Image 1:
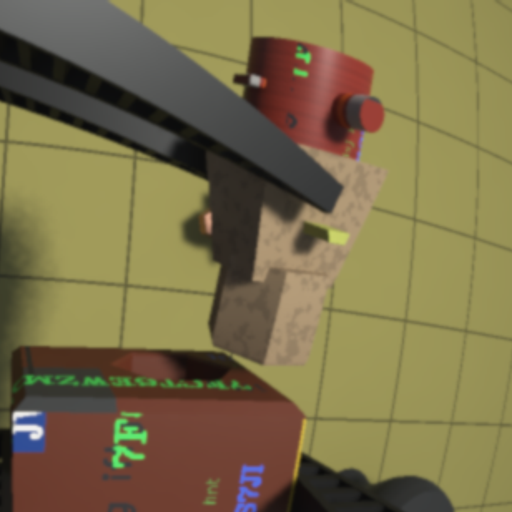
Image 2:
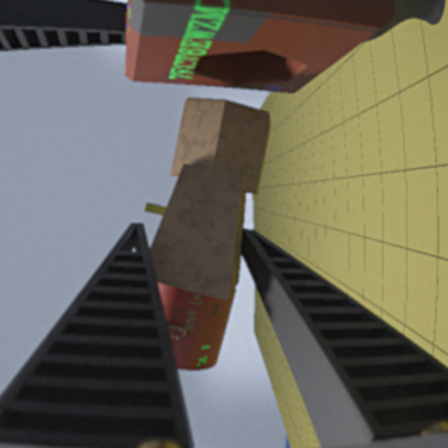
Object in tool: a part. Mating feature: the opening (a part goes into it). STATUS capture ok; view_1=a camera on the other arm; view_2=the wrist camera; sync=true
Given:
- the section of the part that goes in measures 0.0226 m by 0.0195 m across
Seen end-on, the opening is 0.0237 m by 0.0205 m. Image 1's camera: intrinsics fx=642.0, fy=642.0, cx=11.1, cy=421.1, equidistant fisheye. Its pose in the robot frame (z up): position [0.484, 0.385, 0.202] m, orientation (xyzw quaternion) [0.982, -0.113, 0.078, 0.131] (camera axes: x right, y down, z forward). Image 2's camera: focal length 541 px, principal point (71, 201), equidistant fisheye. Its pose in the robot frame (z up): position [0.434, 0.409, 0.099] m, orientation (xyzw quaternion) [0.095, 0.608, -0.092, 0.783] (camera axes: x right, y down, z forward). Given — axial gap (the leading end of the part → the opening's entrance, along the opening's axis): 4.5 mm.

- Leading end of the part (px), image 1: (255, 346)
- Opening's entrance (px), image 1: (172, 365)
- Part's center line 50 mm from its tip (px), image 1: (307, 97)
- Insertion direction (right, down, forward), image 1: [-0.02, 0.95, 0.32]
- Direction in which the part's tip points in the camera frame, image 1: [-0.11, 0.88, 0.46]
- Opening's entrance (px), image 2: (247, 69)
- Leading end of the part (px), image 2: (230, 108)
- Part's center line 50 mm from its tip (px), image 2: (184, 319)
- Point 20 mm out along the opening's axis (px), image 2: (247, 167)
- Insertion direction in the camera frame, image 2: [0.06, -1.00, 0.04]
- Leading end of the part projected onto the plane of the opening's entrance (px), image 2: (230, 89)
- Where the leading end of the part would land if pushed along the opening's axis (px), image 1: (252, 368)
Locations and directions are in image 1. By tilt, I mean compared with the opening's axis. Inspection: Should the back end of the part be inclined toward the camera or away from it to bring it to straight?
The back end should be inclined 7° away from the camera.
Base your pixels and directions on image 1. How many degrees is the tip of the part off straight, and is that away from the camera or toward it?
7°, away from the camera
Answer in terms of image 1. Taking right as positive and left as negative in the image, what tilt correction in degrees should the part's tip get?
8°
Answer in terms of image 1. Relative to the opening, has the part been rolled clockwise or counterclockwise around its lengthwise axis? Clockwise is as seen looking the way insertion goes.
Counterclockwise
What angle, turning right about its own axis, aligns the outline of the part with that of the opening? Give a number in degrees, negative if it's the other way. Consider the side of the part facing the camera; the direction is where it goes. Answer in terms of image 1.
-17
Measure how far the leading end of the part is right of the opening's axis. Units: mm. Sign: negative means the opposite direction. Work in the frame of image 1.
16
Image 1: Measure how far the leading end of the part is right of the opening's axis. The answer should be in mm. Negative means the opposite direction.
16
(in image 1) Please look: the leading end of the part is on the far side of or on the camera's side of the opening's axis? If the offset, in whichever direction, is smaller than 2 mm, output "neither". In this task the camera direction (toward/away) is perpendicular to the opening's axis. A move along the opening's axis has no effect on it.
Far side
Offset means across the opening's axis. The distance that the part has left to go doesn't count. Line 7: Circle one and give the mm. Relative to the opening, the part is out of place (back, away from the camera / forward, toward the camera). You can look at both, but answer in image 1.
Back, away from the camera, 6 mm
